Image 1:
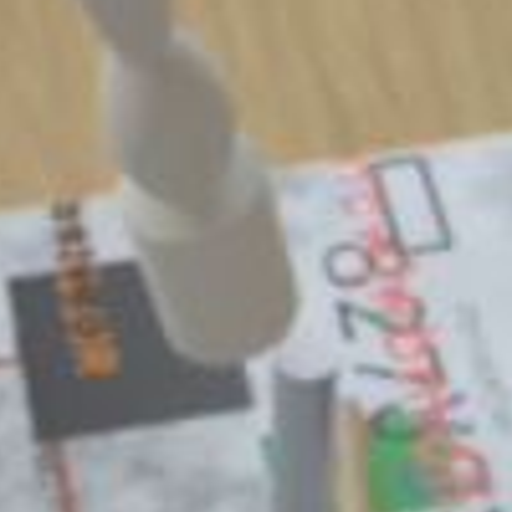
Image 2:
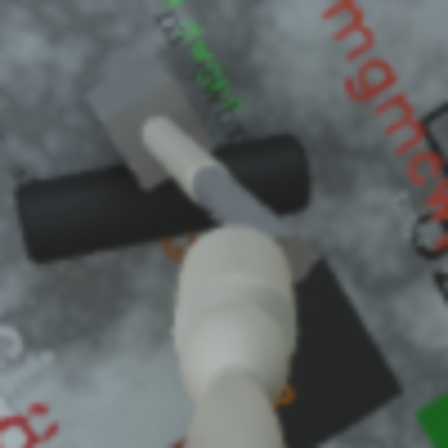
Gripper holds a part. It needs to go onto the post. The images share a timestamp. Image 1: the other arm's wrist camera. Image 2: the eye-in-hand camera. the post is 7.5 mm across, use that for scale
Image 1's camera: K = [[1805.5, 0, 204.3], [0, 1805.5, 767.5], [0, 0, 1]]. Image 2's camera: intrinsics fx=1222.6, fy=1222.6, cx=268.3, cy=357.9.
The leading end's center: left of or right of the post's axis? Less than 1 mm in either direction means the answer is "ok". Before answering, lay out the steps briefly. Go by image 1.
Leading end at (232, 310), post at (306, 352)
Gap along the axis ≈ 4.7 mm
Pushed straight on, it lands at (233, 340)
Its miss has a component of 73.4 px left
Scale that way ≈ 9.09 px/mm
Offset = 73.4 / 9.09 = 8.1 mm
Answer: Left
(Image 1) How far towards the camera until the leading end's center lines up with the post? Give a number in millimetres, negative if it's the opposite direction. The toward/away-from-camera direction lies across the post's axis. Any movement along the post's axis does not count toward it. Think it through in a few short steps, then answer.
Image 1: leading end at (232, 310), post at (306, 352)
Image 2: leading end at (235, 278), post at (286, 260)
Let g be the gap along the axis, d the offset away from image 1's camera, and s the offset to the right in image 1
s ≈ -8.1 mm
In image 1 it looks 4.1 mm out along the axis: 0.65 g + 0.76 d + 0.02 s = 4.1
In image 2 it looks -3.2 mm out along the axis: 0.31 g - 0.86 d + 0.41 s = -3.2
Solving: g = 4.7 mm, d = 1.6 mm
Answer: 1.6
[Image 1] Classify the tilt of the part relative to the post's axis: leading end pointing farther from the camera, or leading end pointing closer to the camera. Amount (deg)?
Farther, 2°
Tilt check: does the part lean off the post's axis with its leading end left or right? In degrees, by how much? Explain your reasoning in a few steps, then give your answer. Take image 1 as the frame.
Leading end at (232, 310)
30 mm back along its center line: (162, 102)
If it were straight, that would be at (230, 88)
The difference has a component of 67.1 px left
At about 10.69 px/mm, that's 67.1 / 10.69 = 6.3 mm
Its rear end leans asin(6.3 / 30) = 12° that way, so its leading end points right
Answer: Right, 12°
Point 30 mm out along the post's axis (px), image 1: (315, 140)
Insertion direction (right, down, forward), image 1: [0.02, 0.47, 0.88]
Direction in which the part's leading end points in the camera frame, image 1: [0.23, 0.43, 0.87]
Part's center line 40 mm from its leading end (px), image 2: (234, 404)
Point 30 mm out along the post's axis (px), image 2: (342, 316)
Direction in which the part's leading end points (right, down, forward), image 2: [-0.02, -0.40, 0.92]
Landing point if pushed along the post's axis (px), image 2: (229, 270)
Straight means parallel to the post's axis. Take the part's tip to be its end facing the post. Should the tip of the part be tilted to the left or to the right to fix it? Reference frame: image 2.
The tip should be tilted to the left.
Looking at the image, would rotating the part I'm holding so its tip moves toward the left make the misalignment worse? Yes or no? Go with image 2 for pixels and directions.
No
